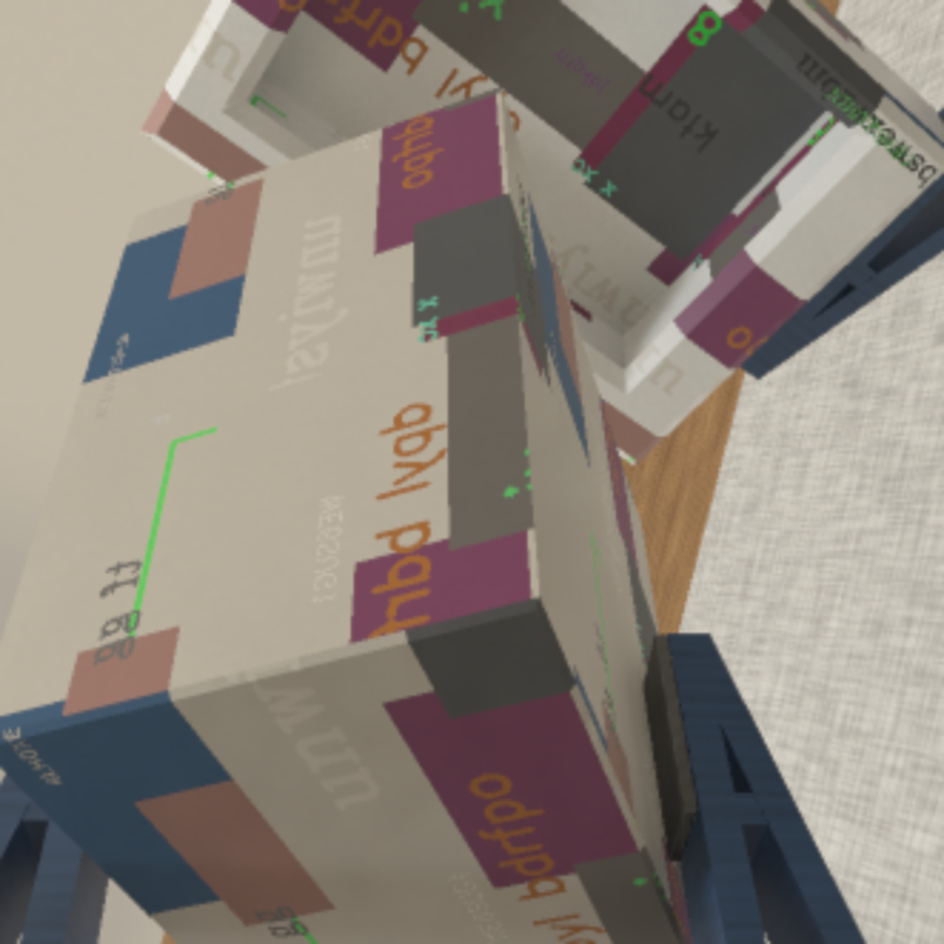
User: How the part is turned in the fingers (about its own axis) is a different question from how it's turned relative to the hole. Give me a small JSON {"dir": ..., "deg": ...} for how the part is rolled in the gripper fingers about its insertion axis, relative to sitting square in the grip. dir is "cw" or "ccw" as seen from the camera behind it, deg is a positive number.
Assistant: {"dir": "ccw", "deg": 21}
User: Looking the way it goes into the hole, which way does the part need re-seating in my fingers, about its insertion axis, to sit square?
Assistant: Clockwise
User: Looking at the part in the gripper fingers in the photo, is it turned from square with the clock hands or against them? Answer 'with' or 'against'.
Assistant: against
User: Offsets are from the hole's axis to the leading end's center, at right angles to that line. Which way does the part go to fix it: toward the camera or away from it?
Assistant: Toward the camera, 20 mm.
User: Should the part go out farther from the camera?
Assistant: No
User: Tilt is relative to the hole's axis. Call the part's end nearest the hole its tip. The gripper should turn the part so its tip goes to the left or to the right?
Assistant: So the tip goes to the right.
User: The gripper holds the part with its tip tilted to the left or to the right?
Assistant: The tip is tilted to the left.
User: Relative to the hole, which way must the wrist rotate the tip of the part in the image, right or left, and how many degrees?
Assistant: Right, 4 degrees
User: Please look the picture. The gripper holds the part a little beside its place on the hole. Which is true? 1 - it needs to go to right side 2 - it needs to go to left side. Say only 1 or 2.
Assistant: 1
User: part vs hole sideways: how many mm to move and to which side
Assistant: 12 mm, right
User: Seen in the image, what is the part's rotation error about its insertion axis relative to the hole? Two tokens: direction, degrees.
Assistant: clockwise 35
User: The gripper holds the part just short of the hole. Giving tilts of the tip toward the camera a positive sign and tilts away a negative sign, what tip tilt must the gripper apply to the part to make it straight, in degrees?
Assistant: -3°
